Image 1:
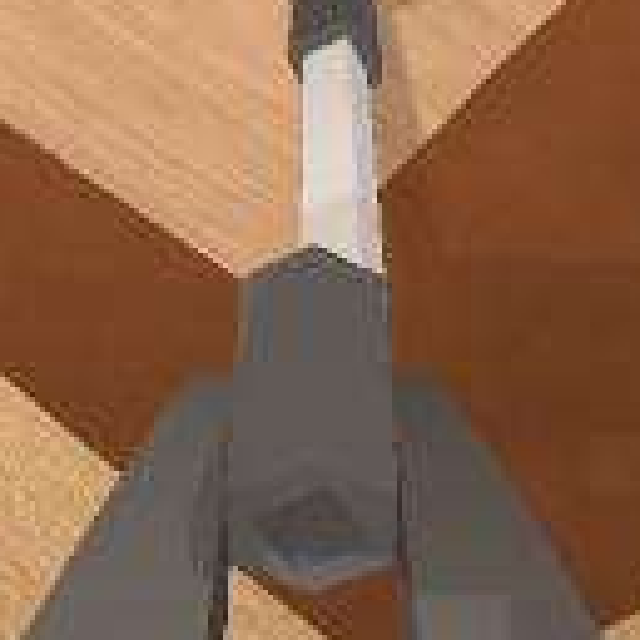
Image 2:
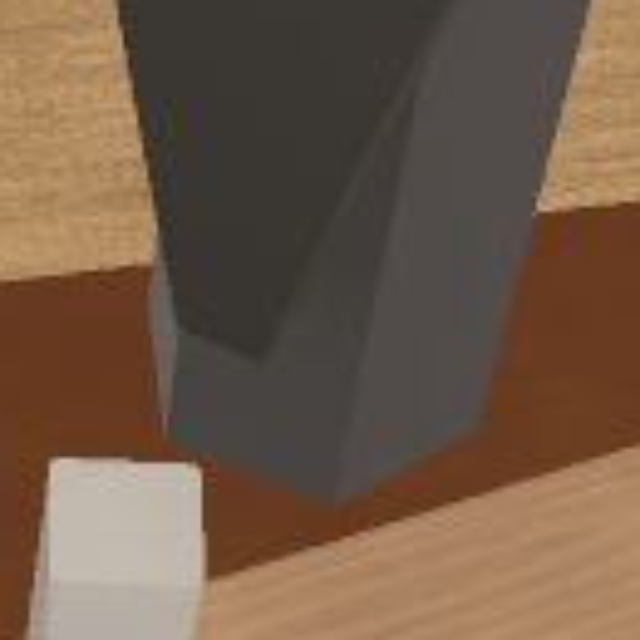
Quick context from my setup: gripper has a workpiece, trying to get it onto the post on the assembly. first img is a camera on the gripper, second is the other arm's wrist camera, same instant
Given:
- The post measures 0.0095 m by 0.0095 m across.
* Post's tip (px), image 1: (343, 295)
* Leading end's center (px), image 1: (313, 307)
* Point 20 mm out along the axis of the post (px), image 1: (346, 384)
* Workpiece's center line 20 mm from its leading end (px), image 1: (312, 412)
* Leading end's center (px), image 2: (309, 371)
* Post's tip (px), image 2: (126, 521)
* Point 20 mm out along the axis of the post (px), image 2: (165, 300)
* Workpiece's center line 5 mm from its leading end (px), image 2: (320, 310)
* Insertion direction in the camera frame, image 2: [-0.04, 0.51, 0.86]
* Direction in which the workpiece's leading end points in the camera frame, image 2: [0.00, 0.53, 0.85]
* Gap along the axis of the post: 14.4 mm
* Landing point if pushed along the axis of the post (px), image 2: (271, 525)
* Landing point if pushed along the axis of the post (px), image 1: (313, 247)

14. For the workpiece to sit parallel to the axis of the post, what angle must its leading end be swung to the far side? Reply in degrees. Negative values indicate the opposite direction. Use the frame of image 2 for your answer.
0.9

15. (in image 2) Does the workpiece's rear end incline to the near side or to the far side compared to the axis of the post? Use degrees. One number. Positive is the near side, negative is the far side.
-0.9

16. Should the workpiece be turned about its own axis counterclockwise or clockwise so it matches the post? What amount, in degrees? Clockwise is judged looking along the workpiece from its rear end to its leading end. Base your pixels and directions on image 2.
4.1° clockwise

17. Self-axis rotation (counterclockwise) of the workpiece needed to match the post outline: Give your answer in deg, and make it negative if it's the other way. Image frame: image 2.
-4.1

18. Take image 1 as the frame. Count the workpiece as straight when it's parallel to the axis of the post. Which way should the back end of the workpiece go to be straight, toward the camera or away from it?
Toward the camera, by 2.5°.
